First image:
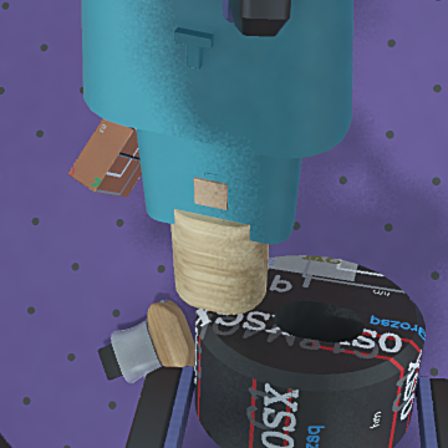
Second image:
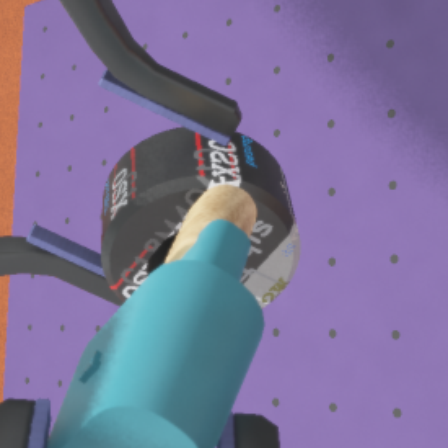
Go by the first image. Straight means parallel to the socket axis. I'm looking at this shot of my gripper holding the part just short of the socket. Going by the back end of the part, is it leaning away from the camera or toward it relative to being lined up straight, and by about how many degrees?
Toward the camera, 19°

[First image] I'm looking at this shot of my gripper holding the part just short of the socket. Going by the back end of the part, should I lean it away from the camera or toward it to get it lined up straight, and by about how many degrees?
Away from the camera, 19°

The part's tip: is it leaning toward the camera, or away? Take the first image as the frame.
away

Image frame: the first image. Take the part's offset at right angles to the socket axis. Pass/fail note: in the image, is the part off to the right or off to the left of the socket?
Off to the left

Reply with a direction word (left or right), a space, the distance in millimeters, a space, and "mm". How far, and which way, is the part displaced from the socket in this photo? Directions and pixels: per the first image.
left 15.5 mm

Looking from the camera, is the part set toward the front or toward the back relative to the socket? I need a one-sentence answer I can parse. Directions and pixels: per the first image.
It is set toward the back.

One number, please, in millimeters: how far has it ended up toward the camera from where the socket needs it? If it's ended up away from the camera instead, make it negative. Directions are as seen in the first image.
-1.1 mm
